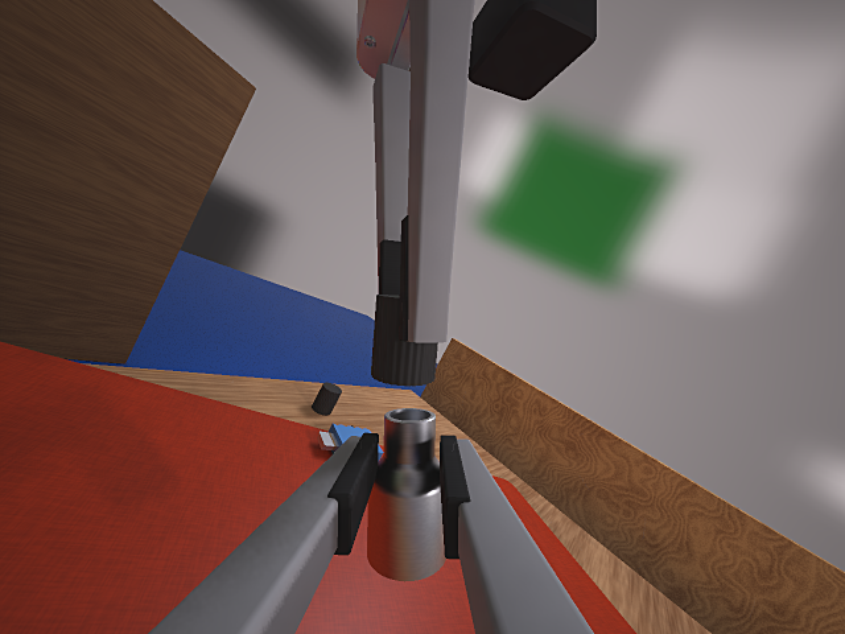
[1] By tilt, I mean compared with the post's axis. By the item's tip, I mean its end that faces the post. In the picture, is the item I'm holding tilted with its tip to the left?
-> Yes
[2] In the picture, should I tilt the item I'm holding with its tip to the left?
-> No
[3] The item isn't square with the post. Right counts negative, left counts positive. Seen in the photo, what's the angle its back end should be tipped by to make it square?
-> 3°
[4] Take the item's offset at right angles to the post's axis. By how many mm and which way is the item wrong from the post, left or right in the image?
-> 3.1 mm left
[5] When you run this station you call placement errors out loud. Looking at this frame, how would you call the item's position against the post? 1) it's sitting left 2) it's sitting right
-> 1
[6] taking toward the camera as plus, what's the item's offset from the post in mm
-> -4.8 mm
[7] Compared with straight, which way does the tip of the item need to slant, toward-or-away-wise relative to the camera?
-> Toward the camera
